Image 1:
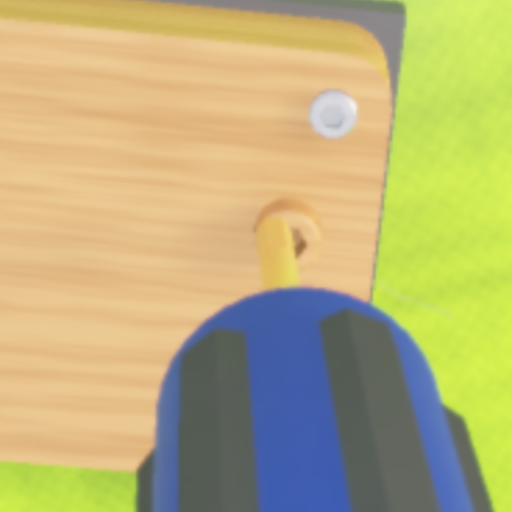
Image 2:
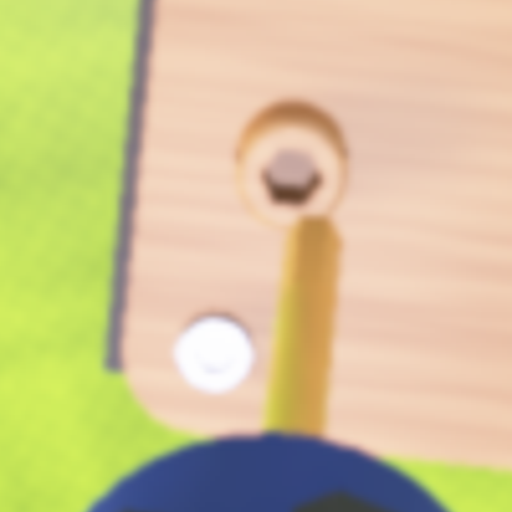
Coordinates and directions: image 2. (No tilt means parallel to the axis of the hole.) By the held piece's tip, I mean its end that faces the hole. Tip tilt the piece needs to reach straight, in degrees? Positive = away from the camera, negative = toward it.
+3°
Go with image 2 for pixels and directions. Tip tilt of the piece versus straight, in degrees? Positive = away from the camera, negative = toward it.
-3°
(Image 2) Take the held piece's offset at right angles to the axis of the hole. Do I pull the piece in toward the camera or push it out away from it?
Pull it in toward the camera, 2.4 mm.
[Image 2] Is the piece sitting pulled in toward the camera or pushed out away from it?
Pushed out away from the camera, 2.4 mm.
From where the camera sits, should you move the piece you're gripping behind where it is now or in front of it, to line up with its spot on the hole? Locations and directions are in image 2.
In front
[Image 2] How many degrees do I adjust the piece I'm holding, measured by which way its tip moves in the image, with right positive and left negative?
-3°
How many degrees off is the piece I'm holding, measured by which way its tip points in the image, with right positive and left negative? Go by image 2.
3°
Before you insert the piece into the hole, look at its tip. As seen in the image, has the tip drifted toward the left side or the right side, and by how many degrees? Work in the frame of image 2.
The right side, 3 degrees
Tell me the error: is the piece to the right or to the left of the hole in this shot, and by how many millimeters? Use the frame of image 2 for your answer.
To the right, 1.2 millimeters
